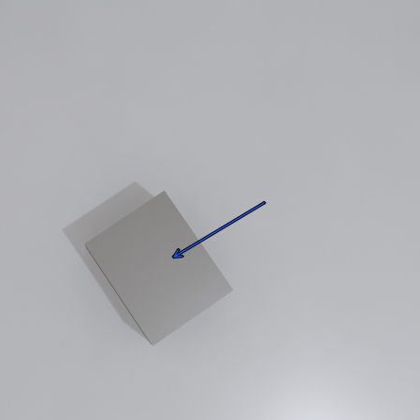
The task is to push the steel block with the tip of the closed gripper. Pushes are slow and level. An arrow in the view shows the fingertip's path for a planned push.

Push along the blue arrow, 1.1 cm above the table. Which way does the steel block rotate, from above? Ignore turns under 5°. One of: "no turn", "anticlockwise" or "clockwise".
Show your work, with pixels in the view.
The push goes from [264, 202] to [174, 256].
In the view, it goes mostly left.
The center of mass is at [155, 268].
The push's line passes through the center of mass.
Pushing left, through the center of mass, slides it with almost no turn.
Answer: no turn
